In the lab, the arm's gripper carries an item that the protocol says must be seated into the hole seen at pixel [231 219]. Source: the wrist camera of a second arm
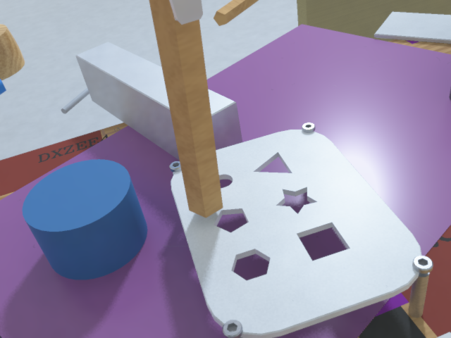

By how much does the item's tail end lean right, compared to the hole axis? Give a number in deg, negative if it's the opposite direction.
3
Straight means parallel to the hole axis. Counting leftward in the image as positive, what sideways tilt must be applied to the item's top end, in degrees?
3°
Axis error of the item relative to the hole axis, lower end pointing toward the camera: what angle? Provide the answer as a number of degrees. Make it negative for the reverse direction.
-2
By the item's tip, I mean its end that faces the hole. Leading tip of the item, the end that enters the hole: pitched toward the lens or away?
Away
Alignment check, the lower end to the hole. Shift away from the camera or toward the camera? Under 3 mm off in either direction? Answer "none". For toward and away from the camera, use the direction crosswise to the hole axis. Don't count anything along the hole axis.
Toward
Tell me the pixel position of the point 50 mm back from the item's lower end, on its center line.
[189, 100]
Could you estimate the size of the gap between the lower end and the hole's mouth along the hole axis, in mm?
4.4 mm
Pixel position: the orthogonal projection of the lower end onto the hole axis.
[229, 211]
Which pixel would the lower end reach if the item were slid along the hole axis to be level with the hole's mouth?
[207, 213]
